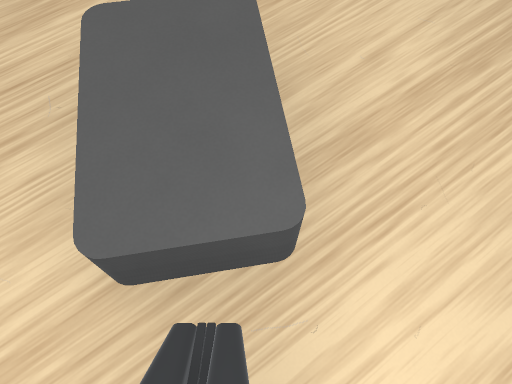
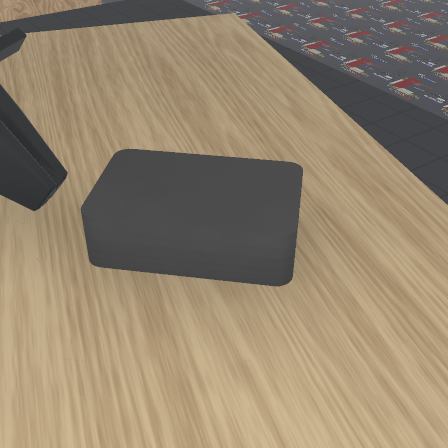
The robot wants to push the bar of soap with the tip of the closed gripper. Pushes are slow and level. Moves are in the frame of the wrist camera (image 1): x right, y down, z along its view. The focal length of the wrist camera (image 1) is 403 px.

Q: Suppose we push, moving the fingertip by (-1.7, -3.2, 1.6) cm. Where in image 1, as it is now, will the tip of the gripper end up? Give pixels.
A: (150, 200)

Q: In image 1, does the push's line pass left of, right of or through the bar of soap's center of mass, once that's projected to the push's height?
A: Left of it

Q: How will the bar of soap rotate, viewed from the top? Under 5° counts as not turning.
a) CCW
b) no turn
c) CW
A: c
